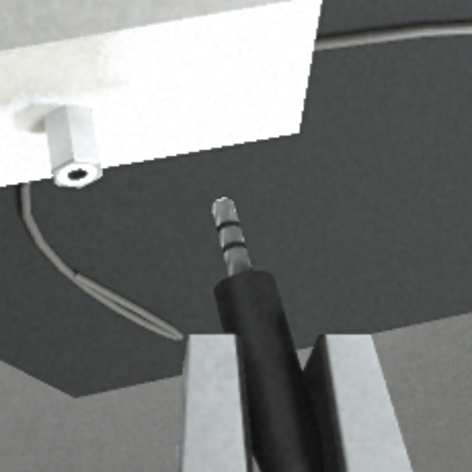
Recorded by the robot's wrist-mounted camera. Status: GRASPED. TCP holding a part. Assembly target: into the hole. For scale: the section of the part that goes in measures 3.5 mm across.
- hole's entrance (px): (77, 174)
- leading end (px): (221, 202)
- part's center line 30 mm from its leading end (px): (274, 398)
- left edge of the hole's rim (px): (66, 176)
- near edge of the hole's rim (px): (75, 168)
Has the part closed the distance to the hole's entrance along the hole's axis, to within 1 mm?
no
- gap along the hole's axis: 0.0118 m
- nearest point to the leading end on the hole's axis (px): (87, 239)
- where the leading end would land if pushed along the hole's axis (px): (204, 139)
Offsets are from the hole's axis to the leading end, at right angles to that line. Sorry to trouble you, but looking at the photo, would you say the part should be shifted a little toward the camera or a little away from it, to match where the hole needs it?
away
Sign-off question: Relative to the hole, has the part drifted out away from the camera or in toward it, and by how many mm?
In toward the camera, 2.5 mm
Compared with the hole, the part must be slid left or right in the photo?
Left
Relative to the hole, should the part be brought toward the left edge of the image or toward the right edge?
It should be brought toward the left edge.
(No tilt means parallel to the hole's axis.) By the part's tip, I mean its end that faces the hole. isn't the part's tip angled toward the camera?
no
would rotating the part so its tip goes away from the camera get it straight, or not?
no
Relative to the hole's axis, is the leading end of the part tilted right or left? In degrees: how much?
right, 1°
